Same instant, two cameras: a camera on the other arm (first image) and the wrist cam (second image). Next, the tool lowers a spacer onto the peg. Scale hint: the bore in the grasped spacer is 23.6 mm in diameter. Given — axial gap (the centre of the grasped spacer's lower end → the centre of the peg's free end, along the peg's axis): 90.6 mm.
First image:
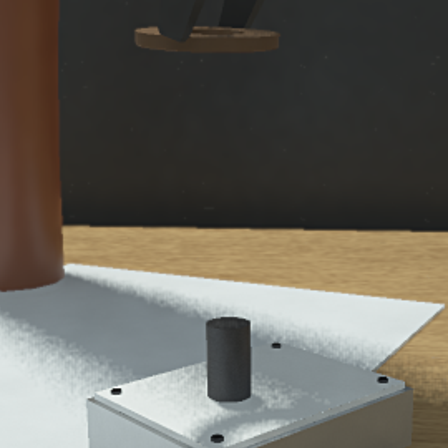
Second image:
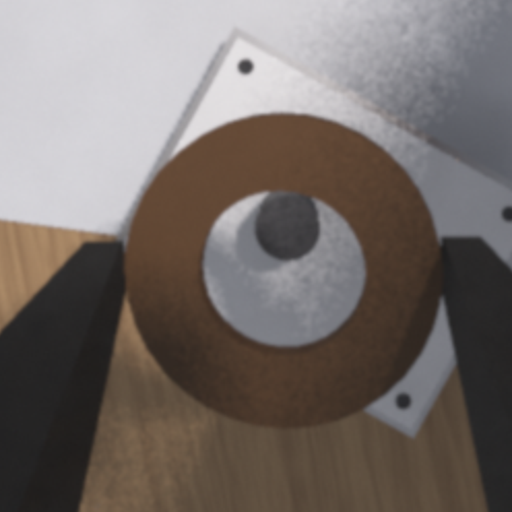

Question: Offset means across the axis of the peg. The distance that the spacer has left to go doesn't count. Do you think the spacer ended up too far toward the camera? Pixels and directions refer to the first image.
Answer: No

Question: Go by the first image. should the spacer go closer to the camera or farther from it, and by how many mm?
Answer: closer to the camera, 2 mm

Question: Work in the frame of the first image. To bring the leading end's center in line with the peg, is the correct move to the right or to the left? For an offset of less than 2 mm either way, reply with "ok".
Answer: right

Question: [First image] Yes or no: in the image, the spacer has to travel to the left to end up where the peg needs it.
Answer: No

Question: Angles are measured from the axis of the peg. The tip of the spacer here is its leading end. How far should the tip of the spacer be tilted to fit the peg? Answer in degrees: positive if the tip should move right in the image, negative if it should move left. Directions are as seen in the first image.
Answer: +2°

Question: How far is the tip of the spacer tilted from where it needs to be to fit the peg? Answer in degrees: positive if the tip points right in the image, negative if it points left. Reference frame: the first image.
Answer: -2°

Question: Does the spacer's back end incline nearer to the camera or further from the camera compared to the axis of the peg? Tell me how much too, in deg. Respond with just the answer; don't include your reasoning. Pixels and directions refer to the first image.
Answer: nearer, 6°

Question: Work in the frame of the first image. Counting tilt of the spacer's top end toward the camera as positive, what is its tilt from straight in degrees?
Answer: 6°
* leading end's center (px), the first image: (207, 45)
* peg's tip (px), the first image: (228, 322)
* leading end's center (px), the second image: (283, 266)
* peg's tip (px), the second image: (287, 228)
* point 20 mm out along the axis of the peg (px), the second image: (286, 239)
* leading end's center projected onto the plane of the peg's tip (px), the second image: (287, 203)
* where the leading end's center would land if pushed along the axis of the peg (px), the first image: (212, 321)

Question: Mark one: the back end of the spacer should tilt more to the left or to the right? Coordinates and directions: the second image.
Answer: right

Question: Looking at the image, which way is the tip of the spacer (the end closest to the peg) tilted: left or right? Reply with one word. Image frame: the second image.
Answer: right
